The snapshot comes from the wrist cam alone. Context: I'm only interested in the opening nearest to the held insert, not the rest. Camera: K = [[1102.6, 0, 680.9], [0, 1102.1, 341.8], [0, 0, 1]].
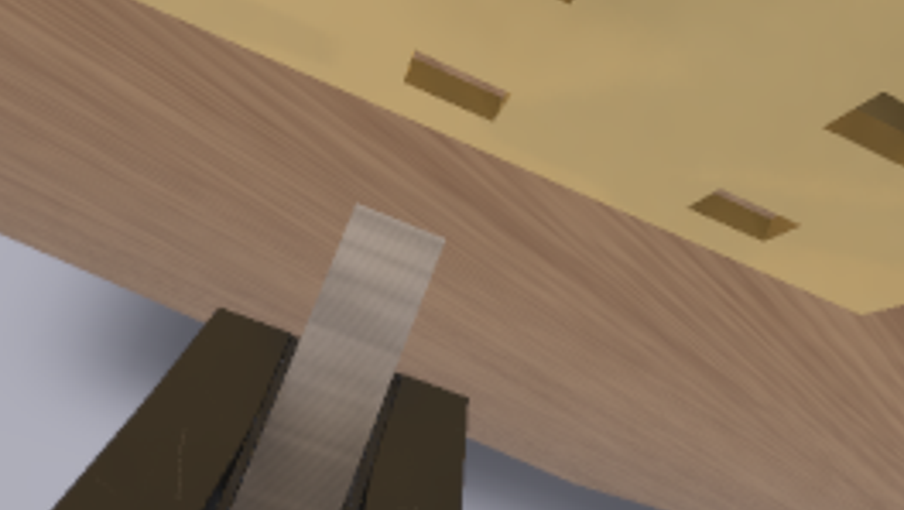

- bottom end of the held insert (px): (397, 229)
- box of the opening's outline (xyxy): [403, 49, 511, 122]
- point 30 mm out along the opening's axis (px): (371, 301)
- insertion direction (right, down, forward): [0.31, -0.93, 0.20]
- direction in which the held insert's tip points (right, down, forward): [0.31, -0.93, 0.20]
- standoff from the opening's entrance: 2.03 cm
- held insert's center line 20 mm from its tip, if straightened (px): (337, 378)
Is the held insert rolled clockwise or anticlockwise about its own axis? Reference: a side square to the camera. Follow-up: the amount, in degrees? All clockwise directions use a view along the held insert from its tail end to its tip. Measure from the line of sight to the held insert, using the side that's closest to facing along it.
1 degree clockwise
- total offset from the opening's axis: 0.03 cm
